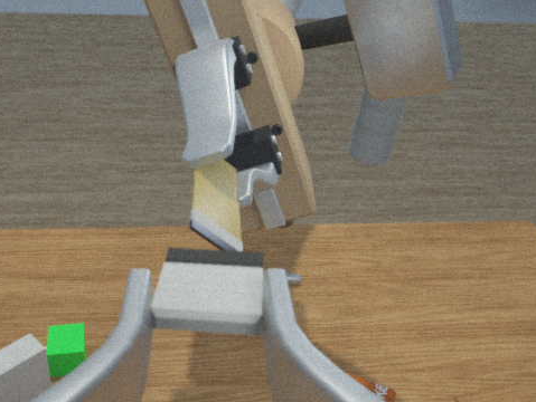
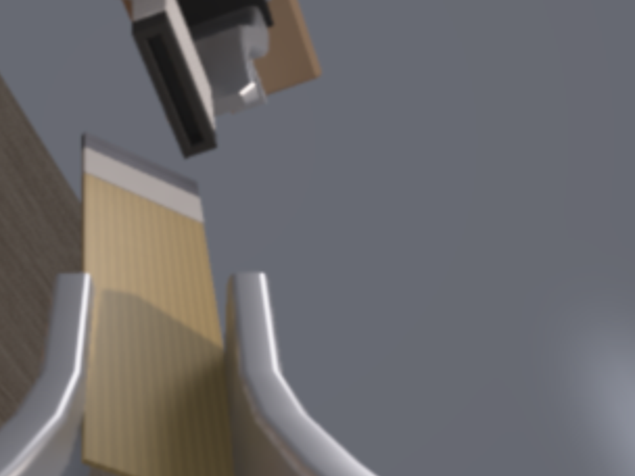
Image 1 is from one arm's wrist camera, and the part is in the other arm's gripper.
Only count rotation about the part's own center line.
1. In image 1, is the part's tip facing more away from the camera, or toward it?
Toward
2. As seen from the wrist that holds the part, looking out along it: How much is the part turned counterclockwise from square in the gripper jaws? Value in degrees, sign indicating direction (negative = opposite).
-30
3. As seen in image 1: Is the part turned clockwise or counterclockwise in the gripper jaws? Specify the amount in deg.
Counterclockwise, 30 deg
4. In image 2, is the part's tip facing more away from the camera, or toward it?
Away
